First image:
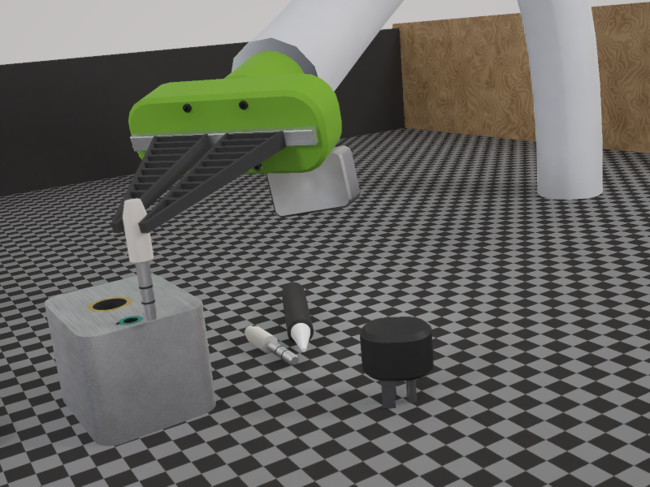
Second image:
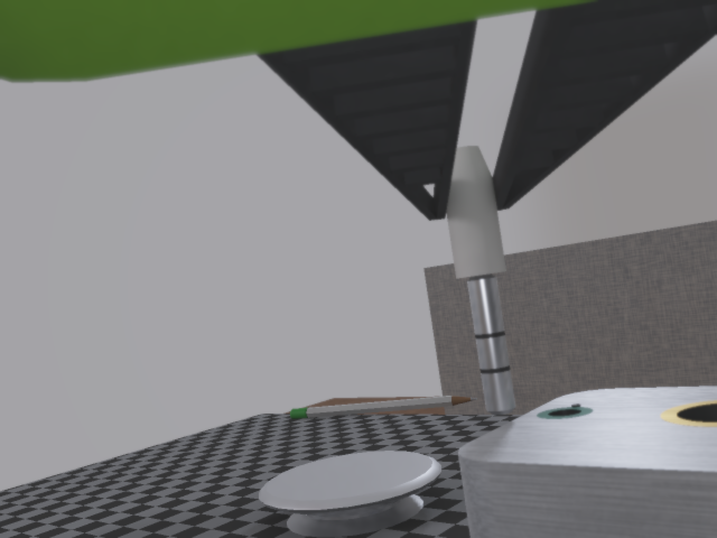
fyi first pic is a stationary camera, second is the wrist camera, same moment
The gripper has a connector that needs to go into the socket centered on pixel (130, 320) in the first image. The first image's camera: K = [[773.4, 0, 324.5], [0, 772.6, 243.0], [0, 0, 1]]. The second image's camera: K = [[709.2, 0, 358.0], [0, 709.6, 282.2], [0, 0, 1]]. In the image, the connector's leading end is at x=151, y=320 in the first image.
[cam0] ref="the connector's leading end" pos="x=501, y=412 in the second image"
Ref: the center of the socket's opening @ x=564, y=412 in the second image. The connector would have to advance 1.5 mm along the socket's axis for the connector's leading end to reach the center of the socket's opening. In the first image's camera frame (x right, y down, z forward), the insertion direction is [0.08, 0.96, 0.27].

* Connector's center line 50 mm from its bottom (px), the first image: x=135, y=216
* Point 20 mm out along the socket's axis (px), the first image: x=124, y=280
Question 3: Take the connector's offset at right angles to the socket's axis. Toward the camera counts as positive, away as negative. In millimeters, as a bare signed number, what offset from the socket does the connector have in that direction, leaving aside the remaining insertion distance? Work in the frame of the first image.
9
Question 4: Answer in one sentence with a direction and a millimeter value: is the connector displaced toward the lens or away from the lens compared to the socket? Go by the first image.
It is displaced 9 mm toward the lens.
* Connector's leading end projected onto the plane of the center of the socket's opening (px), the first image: x=151, y=323
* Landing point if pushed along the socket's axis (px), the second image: x=502, y=419
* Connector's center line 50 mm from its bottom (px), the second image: x=467, y=183
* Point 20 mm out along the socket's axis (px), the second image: x=550, y=319
